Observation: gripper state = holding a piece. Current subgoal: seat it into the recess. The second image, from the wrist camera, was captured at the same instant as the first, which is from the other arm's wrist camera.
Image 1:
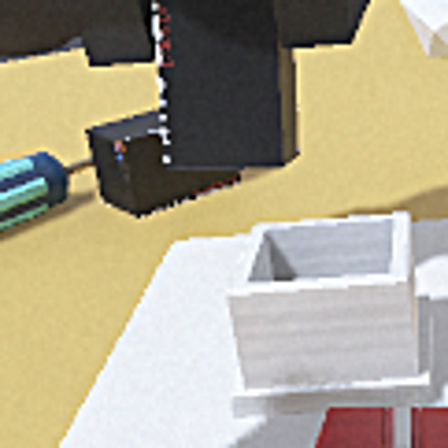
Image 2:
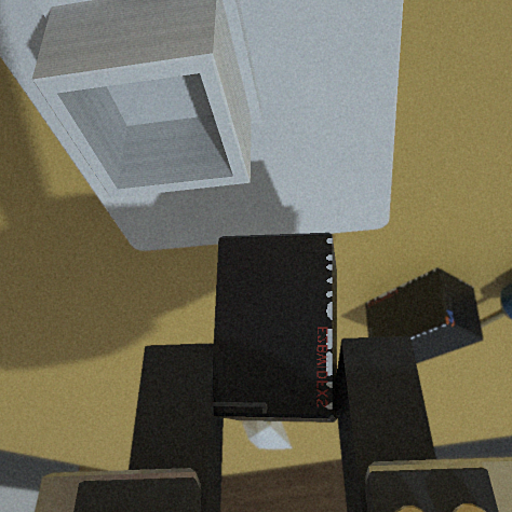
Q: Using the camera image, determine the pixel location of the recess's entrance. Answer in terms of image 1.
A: (324,249)
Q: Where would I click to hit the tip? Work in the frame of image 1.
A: (235,164)
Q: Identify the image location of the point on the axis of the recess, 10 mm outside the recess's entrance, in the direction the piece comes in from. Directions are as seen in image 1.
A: (316,192)
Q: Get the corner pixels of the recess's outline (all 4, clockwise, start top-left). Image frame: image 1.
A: (265,228), (394,218), (390,272), (245,284)
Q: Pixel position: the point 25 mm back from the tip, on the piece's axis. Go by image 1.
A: (227,25)
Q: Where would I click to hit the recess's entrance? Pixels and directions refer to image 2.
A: (153,138)
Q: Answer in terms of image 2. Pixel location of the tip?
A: (282,252)
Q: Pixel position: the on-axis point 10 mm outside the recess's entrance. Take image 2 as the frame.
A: (147,185)
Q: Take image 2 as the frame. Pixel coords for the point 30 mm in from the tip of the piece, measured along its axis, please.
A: (279,399)
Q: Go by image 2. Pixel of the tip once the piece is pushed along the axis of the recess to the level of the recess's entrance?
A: (282,224)
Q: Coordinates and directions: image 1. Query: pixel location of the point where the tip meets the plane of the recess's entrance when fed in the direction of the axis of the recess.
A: (241,199)
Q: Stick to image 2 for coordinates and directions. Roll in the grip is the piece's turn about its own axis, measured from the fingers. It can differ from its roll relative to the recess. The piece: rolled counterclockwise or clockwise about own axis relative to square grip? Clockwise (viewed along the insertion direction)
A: Counterclockwise
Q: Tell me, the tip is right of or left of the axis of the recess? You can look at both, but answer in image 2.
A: Right
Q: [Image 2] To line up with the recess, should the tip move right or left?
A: Left
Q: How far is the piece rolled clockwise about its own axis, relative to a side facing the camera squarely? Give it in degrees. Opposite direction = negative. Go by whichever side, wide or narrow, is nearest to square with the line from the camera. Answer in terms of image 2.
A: -8.4
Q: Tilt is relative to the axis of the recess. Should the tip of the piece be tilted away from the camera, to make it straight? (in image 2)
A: Yes
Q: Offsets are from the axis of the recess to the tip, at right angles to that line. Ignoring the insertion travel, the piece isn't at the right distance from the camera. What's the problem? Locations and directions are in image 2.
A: It's too far from the camera.
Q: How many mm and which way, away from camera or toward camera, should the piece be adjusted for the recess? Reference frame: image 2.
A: 21.9 mm toward the camera.
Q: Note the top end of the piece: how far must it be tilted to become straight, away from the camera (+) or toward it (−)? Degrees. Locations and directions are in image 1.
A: -12.3°
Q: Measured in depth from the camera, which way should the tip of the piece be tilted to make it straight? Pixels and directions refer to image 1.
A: Away from the camera
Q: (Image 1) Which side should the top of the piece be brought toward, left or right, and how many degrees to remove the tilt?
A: Left, 6.0°
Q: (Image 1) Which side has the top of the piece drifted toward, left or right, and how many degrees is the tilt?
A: Right, 6.0°
